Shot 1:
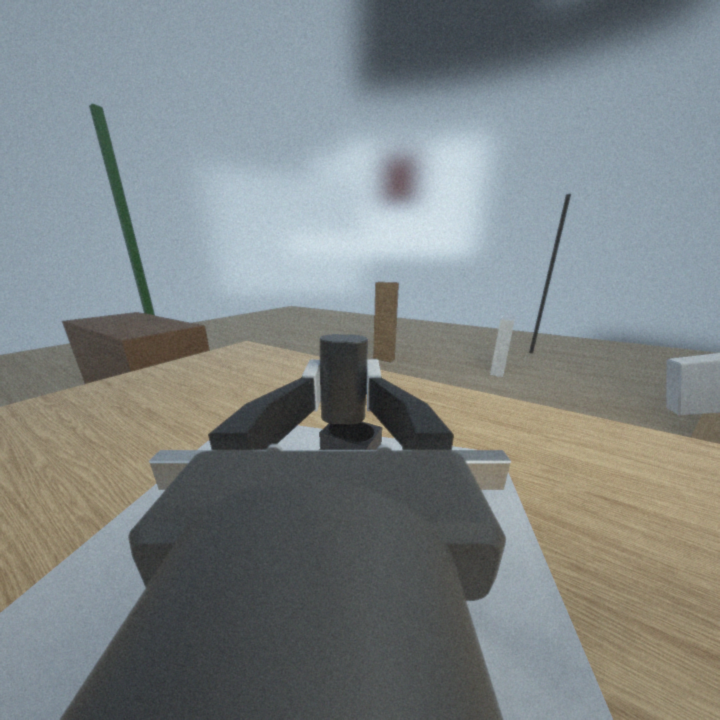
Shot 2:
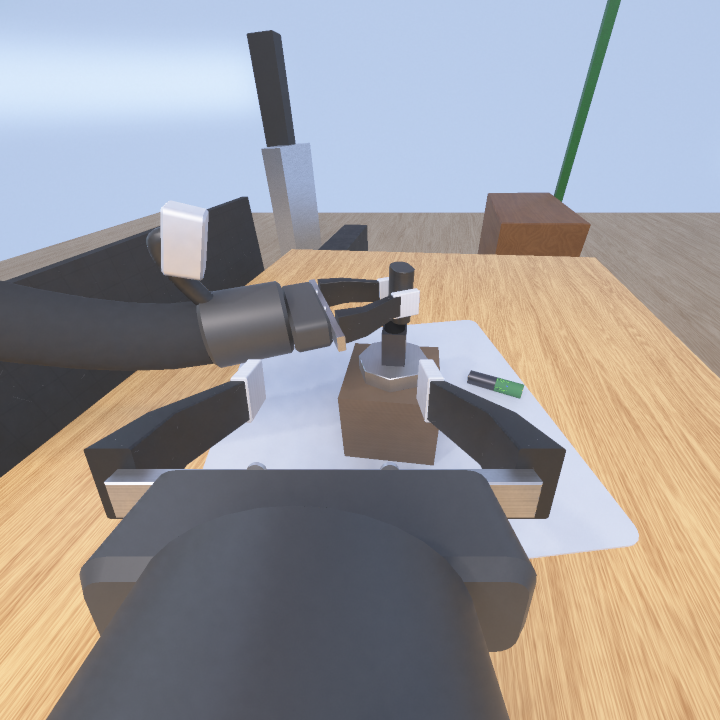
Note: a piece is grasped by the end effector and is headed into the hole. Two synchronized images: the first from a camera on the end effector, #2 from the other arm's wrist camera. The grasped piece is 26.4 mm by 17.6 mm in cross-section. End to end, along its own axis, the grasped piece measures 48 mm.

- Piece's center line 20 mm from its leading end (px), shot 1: (343, 386)
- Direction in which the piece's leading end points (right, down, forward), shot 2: [0.02, 0.80, 0.60]
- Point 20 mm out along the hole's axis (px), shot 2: (395, 306)
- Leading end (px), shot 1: (343, 417)
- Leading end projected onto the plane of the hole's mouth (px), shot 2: (398, 322)
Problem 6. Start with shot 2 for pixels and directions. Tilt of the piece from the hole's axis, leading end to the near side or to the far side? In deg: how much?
1° to the far side
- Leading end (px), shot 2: (398, 317)
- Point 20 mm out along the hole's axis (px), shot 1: (351, 398)
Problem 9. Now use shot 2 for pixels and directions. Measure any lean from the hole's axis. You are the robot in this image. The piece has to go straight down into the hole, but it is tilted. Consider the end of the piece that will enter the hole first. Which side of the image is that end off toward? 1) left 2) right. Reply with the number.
1
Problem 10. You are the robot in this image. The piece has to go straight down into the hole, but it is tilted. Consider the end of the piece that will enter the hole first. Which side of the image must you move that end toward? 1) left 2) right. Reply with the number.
2
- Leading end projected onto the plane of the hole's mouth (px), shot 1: (343, 423)
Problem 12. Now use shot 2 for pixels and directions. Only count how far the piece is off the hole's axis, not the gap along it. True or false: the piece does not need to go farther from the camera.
True
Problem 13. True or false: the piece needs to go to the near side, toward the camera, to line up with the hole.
True
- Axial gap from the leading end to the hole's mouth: 4.7 mm
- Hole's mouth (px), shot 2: (394, 326)
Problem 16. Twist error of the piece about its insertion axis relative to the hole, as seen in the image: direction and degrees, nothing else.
counterclockwise 26°
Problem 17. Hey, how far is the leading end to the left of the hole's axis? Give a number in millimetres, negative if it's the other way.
-3.4
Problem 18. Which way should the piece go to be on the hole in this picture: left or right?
left
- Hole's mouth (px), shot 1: (351, 429)
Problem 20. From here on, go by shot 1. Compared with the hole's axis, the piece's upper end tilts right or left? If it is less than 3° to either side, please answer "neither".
neither
